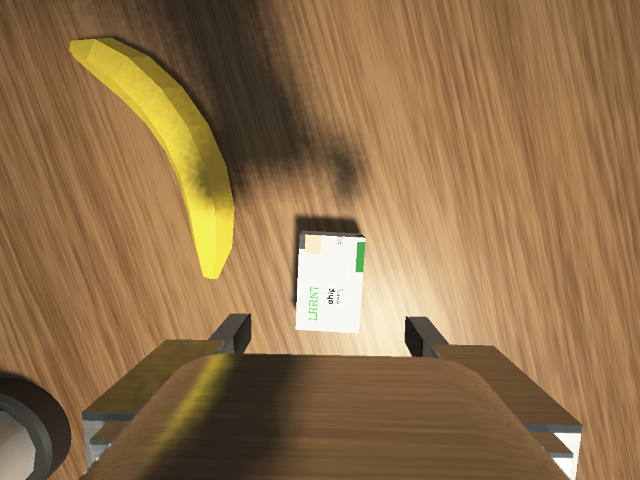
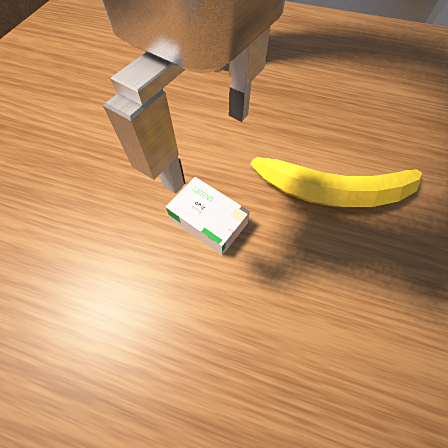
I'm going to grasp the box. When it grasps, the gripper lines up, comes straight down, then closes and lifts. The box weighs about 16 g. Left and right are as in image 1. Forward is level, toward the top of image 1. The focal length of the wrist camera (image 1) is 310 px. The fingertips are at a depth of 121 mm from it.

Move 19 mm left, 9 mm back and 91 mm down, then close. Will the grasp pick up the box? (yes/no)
no

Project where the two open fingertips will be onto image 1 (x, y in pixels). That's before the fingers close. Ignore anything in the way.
(256, 284) and (343, 285)

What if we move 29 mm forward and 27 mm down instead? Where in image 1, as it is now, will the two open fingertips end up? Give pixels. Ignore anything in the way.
(263, 242) and (392, 244)

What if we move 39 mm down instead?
(269, 295) and (386, 297)
